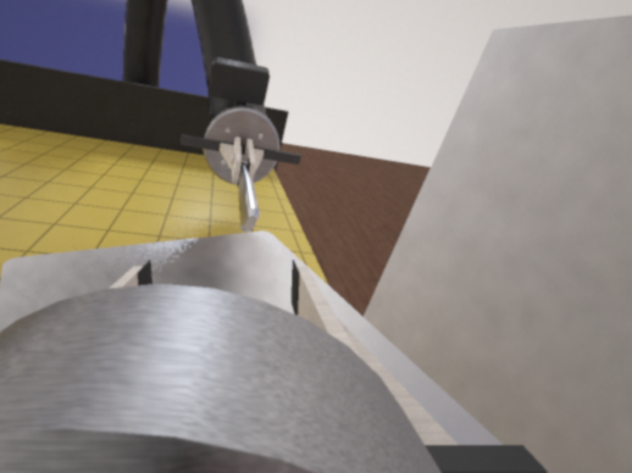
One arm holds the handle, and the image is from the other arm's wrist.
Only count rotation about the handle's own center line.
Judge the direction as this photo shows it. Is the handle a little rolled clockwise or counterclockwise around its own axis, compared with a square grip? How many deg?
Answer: 14 deg clockwise

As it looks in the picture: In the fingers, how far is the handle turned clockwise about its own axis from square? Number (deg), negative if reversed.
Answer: 14
